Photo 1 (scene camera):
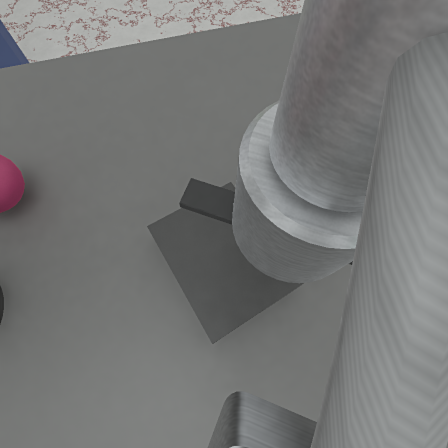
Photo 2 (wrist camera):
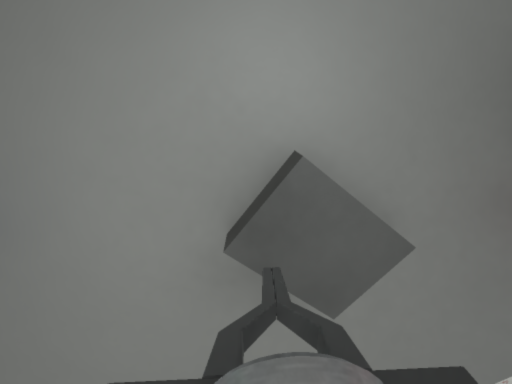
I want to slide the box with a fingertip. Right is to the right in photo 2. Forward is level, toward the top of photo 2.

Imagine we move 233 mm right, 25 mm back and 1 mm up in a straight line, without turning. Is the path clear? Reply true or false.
true
